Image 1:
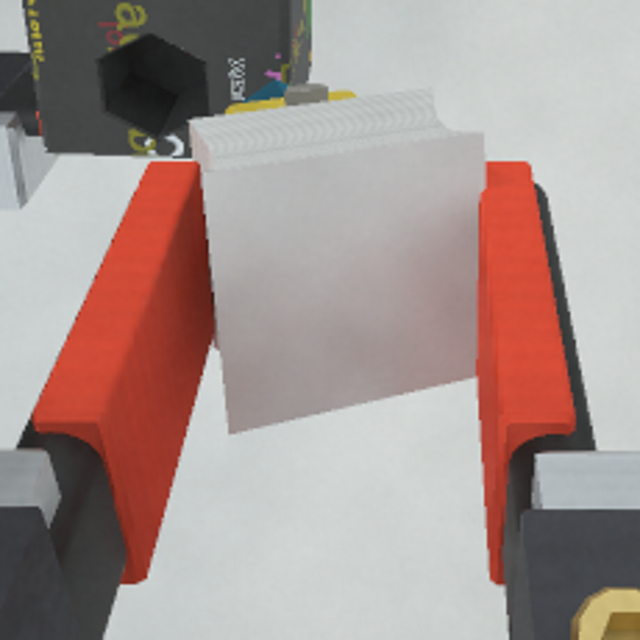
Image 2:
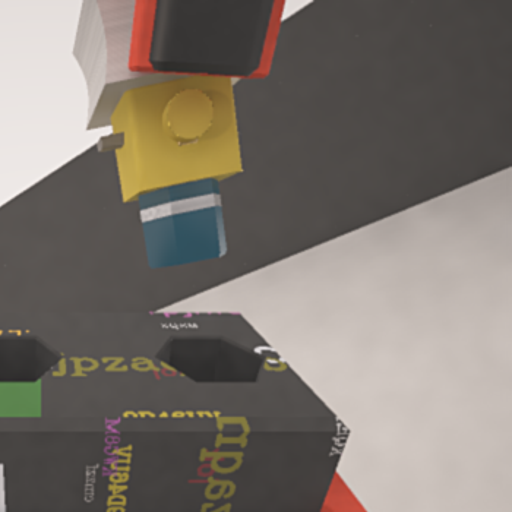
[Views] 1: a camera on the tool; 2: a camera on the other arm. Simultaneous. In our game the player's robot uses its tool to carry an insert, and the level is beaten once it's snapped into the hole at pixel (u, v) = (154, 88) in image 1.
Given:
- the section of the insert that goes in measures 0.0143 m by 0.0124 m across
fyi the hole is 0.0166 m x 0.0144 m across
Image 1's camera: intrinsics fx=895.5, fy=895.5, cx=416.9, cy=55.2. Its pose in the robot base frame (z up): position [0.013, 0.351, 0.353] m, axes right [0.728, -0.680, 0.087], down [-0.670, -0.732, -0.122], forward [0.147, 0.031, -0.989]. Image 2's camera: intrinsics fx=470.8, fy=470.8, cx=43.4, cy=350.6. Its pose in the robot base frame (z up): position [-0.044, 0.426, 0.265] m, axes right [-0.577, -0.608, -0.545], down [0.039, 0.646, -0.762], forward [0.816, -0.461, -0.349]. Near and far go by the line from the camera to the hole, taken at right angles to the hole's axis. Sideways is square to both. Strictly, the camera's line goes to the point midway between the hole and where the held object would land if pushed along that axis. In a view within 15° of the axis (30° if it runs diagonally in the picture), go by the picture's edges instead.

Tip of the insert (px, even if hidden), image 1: (278, 129)
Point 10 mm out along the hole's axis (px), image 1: (135, 124)
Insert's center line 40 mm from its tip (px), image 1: (351, 271)
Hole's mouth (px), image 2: (210, 356)
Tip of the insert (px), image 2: (188, 261)
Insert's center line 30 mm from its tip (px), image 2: (163, 84)
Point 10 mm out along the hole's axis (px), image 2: (221, 296)
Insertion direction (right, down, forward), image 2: [0.00, 0.89, 0.46]
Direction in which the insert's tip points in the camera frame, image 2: [0.20, 0.96, 0.19]
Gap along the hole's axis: 9.7 mm
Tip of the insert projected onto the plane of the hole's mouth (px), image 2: (180, 310)
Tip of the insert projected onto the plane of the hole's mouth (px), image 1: (286, 94)
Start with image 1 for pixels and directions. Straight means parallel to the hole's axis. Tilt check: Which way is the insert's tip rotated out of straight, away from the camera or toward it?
The tip is rotated 16.7° away from the camera.
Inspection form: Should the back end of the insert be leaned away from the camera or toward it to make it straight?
The back end should be leaned 16.7° away from the camera.
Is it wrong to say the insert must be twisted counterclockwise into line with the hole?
Yes
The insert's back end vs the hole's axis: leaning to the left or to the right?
Right
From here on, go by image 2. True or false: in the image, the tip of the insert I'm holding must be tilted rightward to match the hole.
False
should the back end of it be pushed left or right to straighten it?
right
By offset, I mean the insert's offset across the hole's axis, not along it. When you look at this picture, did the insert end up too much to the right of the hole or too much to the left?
left
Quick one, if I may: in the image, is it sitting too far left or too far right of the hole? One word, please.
left
